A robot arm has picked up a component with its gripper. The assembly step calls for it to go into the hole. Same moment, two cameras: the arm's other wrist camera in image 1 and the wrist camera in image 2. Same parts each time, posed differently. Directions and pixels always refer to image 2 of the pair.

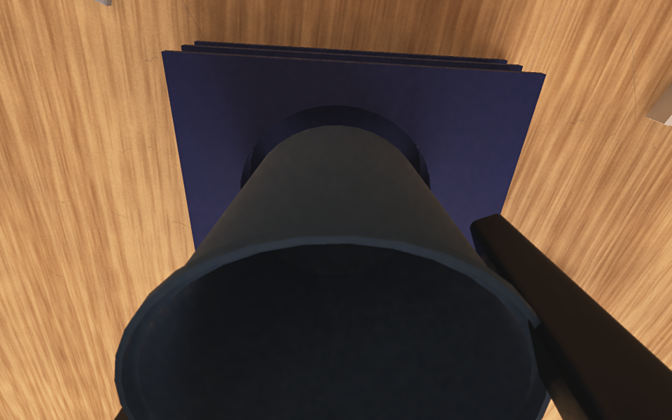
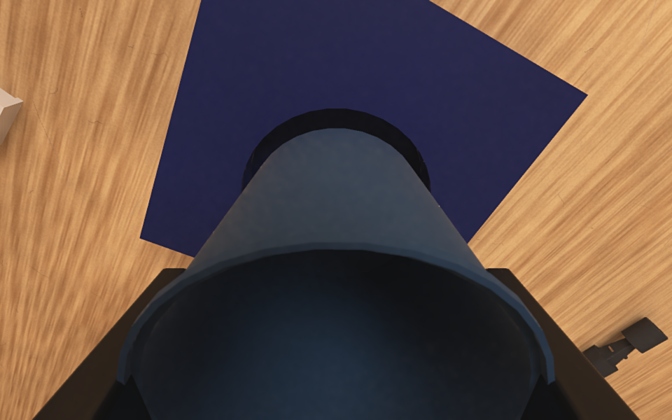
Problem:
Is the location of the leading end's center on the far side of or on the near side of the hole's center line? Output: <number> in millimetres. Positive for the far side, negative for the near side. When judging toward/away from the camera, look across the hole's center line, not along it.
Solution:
0.0
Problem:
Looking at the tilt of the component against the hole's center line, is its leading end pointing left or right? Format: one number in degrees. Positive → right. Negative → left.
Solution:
0.0
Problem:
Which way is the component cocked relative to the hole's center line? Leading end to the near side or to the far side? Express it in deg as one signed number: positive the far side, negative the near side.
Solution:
0.0
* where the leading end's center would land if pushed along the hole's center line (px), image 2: [335, 202]

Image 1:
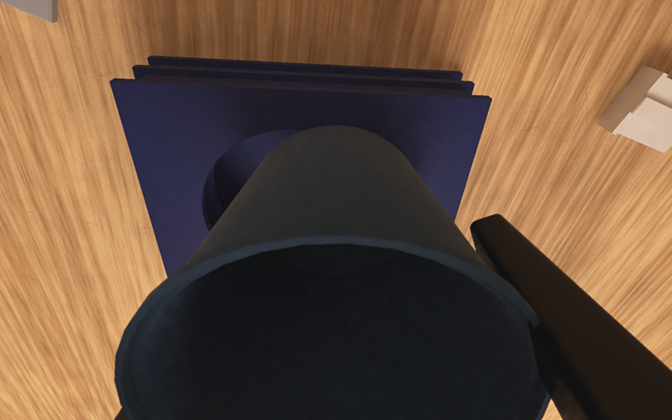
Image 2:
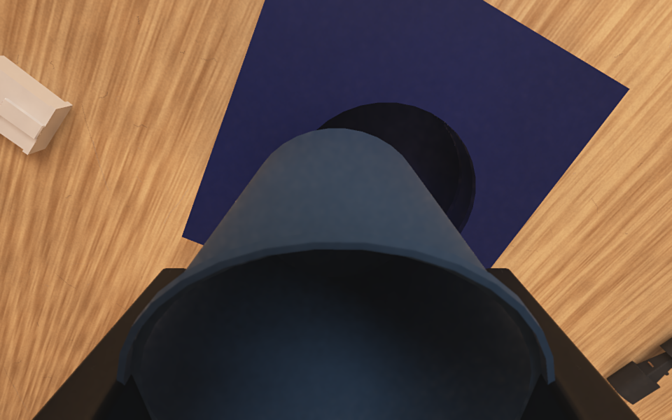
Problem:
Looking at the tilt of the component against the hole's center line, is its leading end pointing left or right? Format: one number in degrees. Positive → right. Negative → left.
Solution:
1.1
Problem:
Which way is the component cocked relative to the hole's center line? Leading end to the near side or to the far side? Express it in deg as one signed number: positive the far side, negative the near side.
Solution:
-5.7
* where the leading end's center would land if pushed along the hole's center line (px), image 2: [335, 203]

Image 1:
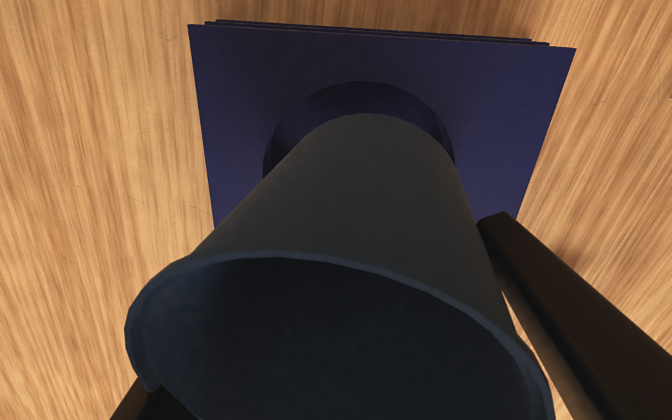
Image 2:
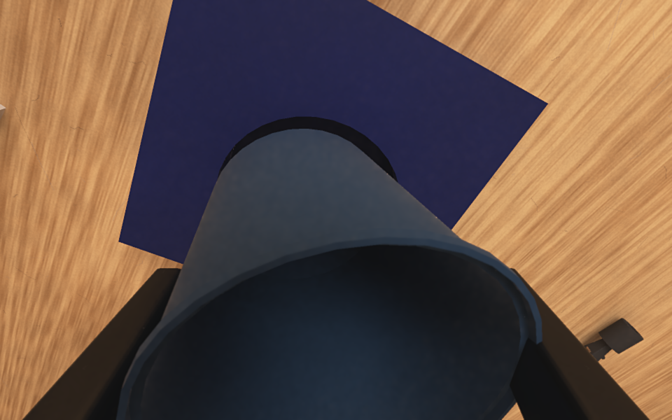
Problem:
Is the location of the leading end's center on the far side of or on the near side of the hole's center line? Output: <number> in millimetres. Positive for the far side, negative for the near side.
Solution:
-2.7
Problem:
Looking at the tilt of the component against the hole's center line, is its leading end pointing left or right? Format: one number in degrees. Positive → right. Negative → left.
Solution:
-11.8
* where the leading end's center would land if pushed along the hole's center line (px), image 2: [302, 199]

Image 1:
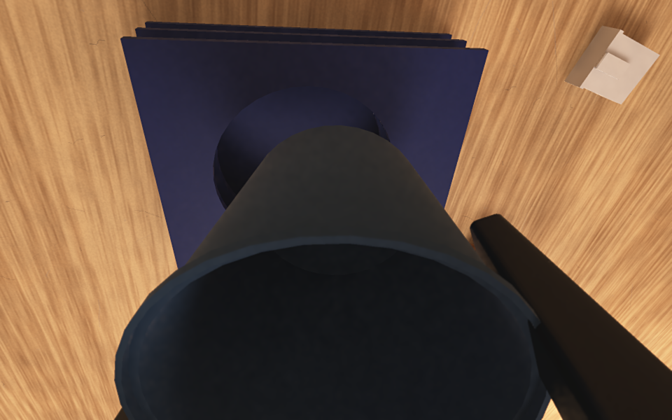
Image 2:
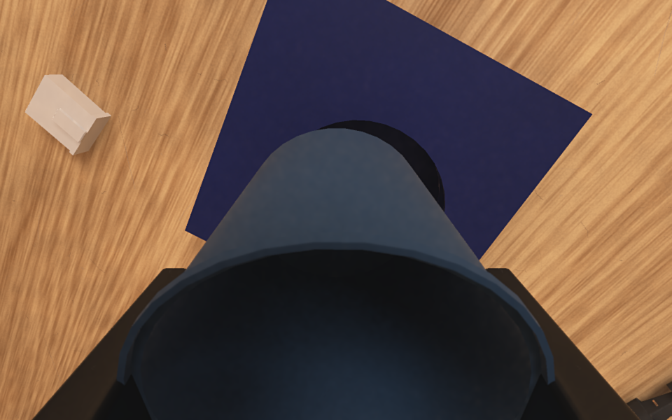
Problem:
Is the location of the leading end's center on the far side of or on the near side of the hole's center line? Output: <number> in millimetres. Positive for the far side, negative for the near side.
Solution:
-3.4
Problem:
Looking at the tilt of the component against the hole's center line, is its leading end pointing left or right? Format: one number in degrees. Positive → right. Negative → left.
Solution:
-9.4
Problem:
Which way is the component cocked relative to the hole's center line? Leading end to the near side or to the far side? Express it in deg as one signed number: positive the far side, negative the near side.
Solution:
-6.7
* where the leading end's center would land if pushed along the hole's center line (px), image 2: [342, 193]
